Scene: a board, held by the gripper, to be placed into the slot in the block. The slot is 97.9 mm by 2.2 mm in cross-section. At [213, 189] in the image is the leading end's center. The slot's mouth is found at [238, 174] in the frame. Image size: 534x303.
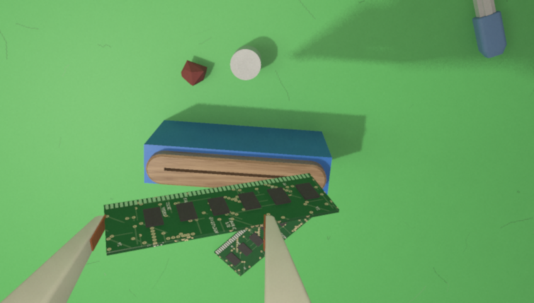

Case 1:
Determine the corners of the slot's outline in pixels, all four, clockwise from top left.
[167, 167], [309, 177], [308, 180], [167, 170]
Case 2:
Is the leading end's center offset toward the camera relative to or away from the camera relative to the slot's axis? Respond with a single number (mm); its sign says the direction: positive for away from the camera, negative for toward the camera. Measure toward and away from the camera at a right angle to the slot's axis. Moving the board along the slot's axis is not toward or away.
-25
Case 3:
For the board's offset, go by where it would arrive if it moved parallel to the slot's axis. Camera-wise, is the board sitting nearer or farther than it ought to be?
nearer
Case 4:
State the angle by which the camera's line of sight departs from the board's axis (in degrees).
34
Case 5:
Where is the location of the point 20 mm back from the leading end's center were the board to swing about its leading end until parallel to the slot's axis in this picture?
[208, 207]
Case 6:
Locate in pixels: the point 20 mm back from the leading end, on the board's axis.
[223, 212]
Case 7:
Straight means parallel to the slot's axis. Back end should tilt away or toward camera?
toward
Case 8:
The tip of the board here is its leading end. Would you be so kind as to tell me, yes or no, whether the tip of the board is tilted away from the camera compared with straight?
No
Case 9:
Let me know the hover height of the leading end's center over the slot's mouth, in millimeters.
87
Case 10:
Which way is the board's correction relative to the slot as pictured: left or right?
Right
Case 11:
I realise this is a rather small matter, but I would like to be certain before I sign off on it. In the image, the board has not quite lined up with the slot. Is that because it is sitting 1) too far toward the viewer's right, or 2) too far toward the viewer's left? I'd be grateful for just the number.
2
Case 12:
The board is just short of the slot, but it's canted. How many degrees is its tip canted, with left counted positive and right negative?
+21°
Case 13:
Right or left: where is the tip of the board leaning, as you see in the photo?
left
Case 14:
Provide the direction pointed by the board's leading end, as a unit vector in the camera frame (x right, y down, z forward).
[-0.33, -0.44, 0.84]
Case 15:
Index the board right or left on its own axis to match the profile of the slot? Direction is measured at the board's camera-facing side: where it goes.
Right
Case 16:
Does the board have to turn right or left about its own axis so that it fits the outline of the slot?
Right
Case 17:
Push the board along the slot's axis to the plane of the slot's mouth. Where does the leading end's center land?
[228, 135]
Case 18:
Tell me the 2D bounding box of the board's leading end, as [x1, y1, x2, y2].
[109, 173, 304, 206]
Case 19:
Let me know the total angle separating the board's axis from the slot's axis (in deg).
21
